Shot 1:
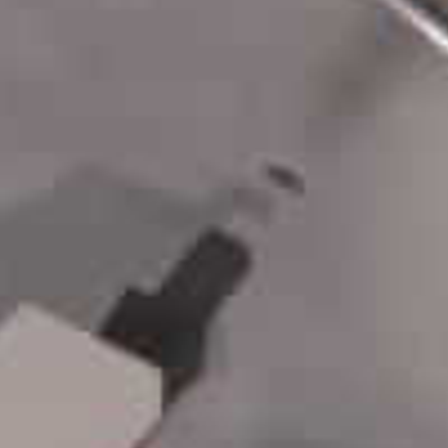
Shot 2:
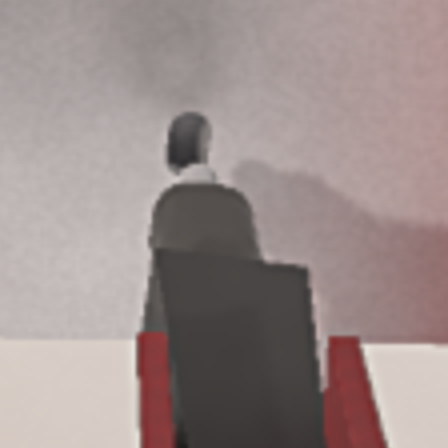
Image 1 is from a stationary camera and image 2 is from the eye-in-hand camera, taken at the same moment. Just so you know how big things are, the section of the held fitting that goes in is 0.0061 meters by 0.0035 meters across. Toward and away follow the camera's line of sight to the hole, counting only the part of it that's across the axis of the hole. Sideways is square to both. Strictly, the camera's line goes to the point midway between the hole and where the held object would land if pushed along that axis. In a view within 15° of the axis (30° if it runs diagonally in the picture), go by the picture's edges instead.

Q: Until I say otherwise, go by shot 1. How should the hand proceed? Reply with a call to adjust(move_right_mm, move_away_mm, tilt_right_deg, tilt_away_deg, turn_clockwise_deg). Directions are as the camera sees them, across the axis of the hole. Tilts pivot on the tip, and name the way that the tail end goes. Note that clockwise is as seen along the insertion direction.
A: adjust(0.1, 0.0, 0, 0, 0)

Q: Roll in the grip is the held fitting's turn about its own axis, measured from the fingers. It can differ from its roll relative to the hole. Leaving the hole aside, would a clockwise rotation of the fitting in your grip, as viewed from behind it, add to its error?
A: Yes
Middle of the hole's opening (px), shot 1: (283, 179)
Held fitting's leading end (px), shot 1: (248, 223)
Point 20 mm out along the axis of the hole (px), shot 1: (215, 266)
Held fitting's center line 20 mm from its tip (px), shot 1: (179, 311)
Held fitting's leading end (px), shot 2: (195, 194)
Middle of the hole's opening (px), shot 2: (188, 145)
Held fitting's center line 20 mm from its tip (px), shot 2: (213, 313)
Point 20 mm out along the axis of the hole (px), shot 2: (203, 247)
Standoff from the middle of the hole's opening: 10 mm
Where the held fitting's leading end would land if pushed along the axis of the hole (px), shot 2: (188, 145)
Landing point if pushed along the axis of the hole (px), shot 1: (283, 179)
